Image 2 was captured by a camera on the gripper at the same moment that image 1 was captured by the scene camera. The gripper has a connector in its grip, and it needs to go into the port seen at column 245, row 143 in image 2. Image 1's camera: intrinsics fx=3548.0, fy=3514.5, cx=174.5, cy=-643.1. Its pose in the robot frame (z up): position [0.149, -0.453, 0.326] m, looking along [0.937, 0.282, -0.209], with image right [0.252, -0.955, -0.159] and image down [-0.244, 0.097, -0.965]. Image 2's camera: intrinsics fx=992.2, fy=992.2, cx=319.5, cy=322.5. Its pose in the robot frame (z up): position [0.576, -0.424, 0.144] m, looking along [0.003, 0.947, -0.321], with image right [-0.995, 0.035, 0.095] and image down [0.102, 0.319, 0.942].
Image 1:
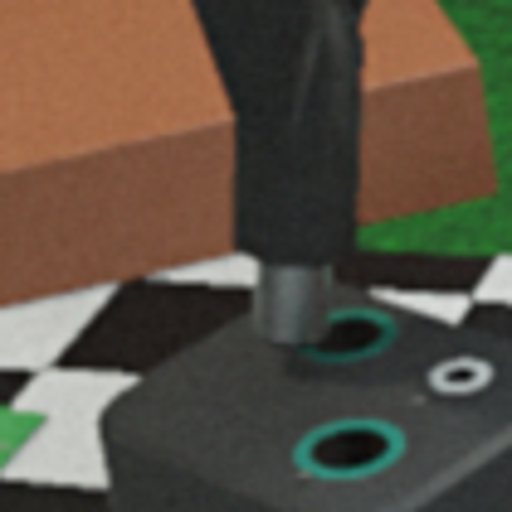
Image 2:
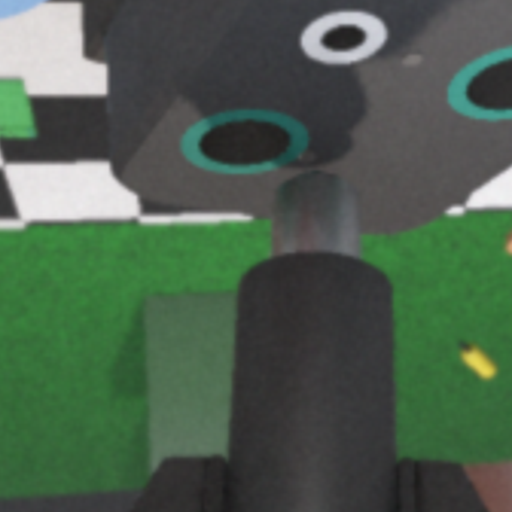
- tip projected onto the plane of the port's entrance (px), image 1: (295, 364)
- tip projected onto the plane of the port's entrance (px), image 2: (314, 160)
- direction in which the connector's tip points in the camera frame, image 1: [-0.03, 0.99, 0.16]
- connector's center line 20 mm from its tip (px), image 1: (295, 201)
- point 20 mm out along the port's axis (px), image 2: (258, 308)
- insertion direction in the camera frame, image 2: [-0.10, -0.94, 0.32]
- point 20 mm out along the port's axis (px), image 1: (324, 205)
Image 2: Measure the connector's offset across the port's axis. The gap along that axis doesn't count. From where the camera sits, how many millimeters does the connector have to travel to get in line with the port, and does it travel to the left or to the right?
7.8 mm, to the left
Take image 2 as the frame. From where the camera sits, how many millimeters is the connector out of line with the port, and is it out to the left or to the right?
7.8 mm, to the right
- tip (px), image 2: (317, 189)
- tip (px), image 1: (290, 338)
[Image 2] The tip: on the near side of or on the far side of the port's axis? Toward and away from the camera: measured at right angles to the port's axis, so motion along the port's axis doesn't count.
far side
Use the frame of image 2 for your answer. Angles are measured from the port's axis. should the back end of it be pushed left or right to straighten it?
right
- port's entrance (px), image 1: (346, 335)
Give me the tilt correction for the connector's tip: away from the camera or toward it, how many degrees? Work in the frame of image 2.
Toward the camera, 9°
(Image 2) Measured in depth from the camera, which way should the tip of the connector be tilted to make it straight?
Toward the camera
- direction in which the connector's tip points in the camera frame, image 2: [0.01, -0.88, 0.47]
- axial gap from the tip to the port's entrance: 3.9 mm
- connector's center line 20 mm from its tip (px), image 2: (314, 340)
